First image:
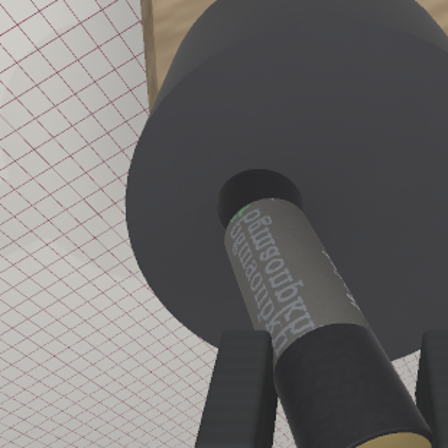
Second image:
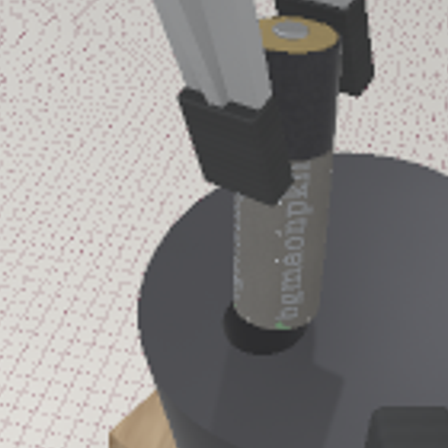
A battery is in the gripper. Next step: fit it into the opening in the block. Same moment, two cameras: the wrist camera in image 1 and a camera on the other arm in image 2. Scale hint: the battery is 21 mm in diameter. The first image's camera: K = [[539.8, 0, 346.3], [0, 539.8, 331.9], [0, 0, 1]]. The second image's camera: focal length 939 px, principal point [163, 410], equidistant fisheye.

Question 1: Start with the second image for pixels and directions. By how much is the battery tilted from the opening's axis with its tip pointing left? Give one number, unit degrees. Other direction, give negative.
10
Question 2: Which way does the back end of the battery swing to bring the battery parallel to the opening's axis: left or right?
left
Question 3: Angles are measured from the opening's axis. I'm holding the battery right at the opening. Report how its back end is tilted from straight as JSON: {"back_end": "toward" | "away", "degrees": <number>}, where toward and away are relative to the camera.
{"back_end": "away", "degrees": 11}
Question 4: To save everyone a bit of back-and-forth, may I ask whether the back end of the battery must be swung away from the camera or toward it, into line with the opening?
Toward
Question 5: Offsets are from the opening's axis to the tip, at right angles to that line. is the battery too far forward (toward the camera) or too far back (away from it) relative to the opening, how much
too far forward, 1.1 mm
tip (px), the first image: [267, 236]
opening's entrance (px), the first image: [261, 209]
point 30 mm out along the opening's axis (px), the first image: [258, 283]
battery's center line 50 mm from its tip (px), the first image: [335, 382]
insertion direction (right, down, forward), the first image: [-0.10, -0.68, 0.72]
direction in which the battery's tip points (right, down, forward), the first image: [-0.35, -0.65, 0.68]
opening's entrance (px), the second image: [265, 320]
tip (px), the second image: [276, 303]
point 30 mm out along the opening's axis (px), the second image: [251, 238]
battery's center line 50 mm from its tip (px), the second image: [286, 119]
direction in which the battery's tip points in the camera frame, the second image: [0.03, 0.71, 0.71]
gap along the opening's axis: 7.3 mm
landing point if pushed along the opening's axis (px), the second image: [279, 321]
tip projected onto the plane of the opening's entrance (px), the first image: [267, 220]
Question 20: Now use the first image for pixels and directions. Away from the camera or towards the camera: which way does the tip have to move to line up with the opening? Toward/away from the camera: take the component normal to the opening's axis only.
towards
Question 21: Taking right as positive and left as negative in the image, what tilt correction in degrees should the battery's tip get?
15°
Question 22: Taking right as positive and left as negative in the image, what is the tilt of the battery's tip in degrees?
-15°
